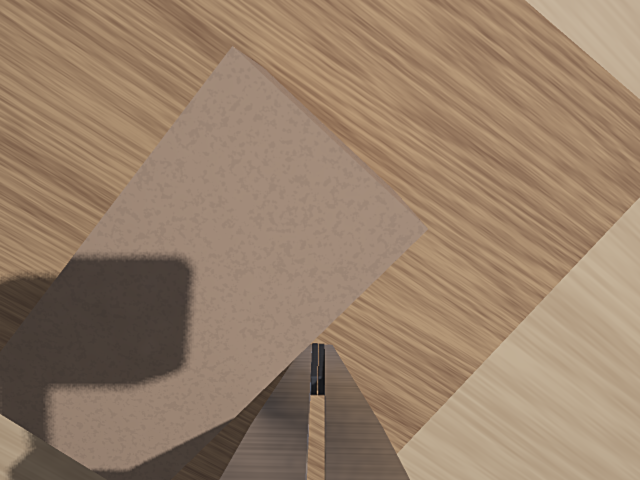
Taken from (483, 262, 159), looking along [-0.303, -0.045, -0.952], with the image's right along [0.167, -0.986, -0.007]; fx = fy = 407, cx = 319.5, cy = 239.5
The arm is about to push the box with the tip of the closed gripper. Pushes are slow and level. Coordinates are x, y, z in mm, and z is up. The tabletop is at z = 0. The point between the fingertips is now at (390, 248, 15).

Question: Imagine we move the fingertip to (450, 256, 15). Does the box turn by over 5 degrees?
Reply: Yes
